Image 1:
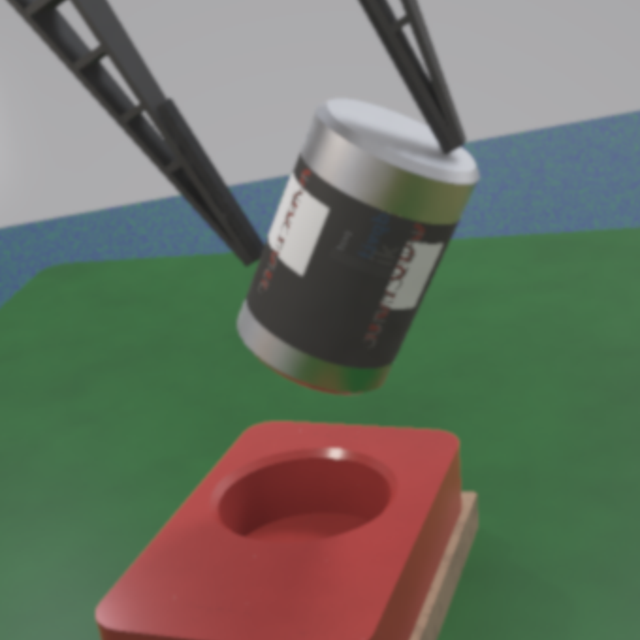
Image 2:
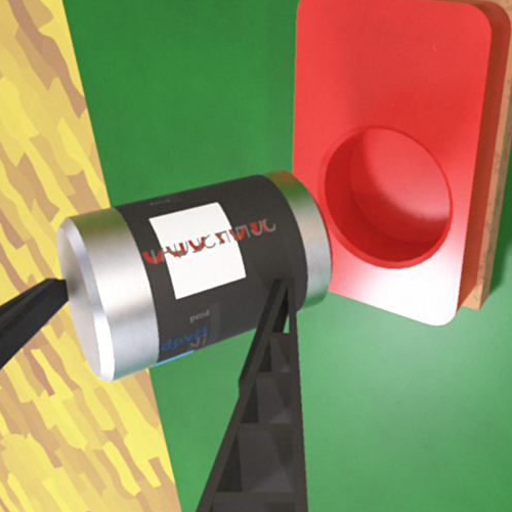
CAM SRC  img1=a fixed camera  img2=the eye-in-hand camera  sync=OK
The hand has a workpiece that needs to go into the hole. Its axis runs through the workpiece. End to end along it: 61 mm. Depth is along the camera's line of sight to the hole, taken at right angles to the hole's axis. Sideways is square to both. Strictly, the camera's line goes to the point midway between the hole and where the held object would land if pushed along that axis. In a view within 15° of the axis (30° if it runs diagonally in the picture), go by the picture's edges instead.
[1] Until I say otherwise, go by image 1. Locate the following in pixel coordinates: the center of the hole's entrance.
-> x=303, y=491

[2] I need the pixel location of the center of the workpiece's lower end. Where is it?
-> x=310, y=353

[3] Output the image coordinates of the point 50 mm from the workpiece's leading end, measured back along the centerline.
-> x=384, y=176

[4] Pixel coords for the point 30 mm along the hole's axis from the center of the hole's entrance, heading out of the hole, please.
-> x=291, y=392

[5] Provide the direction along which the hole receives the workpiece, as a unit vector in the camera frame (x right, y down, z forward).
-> [0.09, 0.90, 0.43]

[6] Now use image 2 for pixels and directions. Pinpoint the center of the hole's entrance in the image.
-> x=381, y=199

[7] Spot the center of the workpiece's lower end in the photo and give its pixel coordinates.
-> x=298, y=236

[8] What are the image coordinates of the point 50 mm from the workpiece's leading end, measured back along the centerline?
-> x=123, y=288

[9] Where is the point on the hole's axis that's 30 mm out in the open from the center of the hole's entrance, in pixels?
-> x=337, y=229

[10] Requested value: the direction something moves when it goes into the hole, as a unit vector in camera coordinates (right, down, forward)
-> [0.45, -0.27, 0.85]

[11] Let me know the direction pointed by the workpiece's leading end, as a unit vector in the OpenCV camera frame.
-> [0.80, -0.20, 0.56]

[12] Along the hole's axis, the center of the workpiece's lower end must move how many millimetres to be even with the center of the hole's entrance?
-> 41.6 mm

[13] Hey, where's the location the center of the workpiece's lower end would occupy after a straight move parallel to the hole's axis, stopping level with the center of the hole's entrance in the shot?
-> x=364, y=194

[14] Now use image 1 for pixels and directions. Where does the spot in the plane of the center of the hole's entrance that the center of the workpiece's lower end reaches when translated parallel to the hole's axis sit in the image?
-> x=325, y=493

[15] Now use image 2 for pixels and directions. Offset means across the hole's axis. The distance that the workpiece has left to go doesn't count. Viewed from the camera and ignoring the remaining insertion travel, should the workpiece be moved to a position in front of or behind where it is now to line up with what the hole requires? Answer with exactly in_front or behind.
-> in_front

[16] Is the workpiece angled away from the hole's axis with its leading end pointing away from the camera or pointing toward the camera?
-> toward

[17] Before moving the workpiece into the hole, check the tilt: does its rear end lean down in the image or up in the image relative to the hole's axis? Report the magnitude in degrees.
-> up, 15.2°

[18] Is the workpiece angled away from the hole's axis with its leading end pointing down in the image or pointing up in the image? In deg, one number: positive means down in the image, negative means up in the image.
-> 15.2

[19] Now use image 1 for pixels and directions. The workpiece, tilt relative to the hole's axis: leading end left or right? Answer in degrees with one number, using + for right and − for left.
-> -25.9

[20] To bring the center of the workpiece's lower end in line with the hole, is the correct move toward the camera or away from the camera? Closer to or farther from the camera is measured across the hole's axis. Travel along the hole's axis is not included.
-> away

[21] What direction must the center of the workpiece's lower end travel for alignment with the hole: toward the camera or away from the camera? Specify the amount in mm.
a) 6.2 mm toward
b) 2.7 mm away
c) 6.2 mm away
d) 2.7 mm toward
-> b
